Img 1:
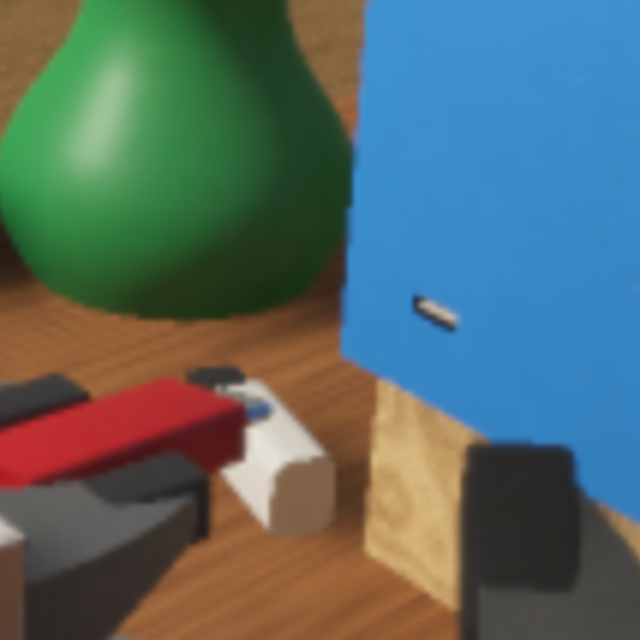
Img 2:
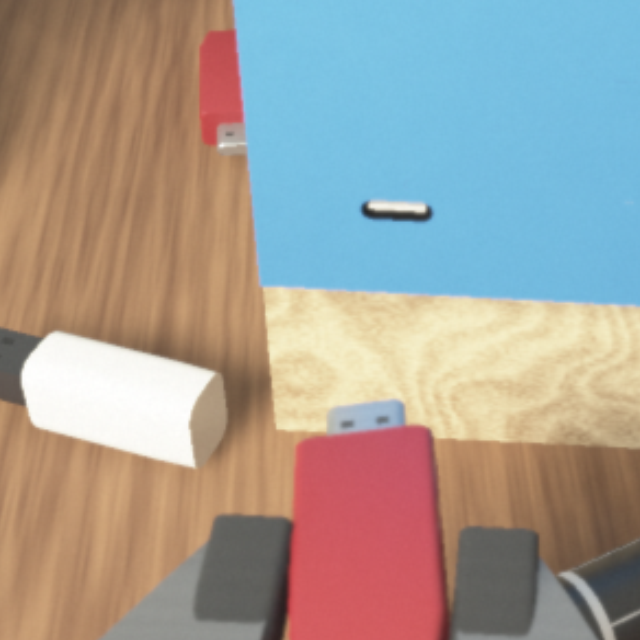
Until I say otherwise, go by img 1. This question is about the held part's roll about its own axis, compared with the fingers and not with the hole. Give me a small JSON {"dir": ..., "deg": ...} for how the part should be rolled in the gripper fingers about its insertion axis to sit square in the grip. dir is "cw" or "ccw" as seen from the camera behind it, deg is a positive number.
{"dir": "cw", "deg": 7}

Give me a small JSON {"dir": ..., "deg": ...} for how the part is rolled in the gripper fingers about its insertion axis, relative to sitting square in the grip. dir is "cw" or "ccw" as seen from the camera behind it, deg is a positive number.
{"dir": "ccw", "deg": 7}

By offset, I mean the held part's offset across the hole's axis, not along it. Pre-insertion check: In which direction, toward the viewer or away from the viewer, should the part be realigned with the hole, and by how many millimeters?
Toward the viewer, 3.0 mm

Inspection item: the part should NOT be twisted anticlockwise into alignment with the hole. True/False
True

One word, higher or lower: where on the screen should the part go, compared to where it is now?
higher

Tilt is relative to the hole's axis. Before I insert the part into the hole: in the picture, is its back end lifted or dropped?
Dropped

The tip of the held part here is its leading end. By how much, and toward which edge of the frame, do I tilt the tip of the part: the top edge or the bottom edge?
2° toward the bottom edge

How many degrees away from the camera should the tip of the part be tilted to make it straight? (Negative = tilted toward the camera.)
-8°

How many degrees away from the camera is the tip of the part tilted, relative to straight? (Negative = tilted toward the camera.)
8°
